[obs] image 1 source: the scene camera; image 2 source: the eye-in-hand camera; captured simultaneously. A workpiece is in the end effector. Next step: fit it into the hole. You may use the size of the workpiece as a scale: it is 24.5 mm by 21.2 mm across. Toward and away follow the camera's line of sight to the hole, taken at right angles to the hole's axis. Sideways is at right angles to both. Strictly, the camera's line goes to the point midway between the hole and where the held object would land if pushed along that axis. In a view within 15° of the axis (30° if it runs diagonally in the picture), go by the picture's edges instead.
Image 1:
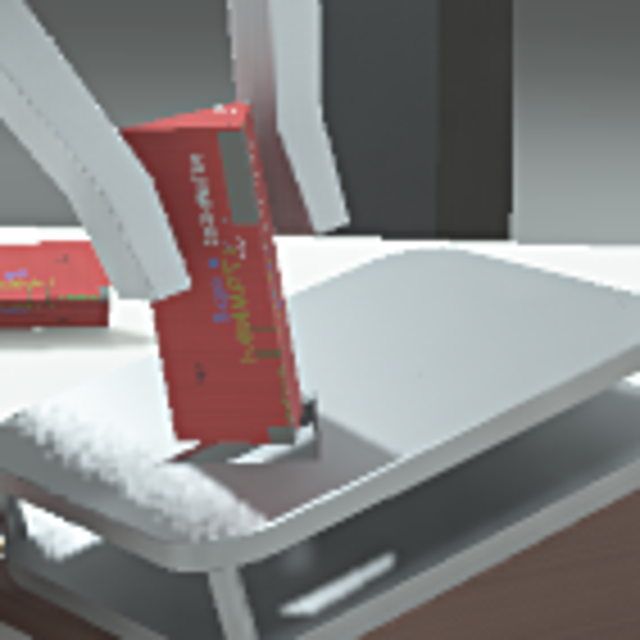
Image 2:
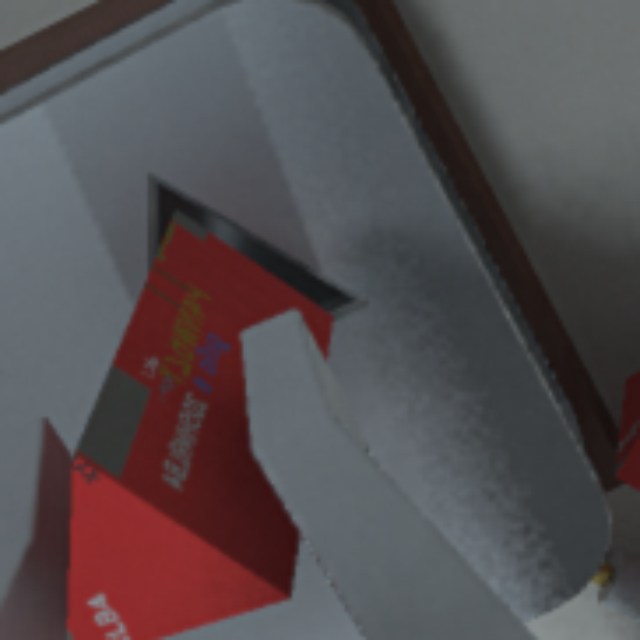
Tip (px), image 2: (224, 302)
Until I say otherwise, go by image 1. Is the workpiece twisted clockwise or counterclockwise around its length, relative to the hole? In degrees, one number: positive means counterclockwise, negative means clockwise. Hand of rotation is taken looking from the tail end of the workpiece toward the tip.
-3.2
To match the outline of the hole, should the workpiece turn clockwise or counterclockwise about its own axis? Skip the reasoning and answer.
Counterclockwise
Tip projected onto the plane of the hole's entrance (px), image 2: (225, 297)
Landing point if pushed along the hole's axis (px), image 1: (260, 438)
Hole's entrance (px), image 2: (222, 297)
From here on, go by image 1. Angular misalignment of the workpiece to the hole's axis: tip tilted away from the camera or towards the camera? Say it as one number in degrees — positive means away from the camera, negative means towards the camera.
-3.9
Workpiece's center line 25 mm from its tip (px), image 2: (194, 404)
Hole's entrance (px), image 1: (262, 437)
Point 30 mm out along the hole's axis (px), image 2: (208, 403)
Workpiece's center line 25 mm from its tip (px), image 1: (234, 292)
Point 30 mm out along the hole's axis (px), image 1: (218, 280)
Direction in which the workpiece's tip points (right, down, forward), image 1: [0.10, 0.96, 0.25]
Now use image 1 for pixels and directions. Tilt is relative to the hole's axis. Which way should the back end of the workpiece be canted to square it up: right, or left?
It should be canted left.
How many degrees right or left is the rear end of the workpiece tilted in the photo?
5.6° right.
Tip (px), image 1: (257, 429)
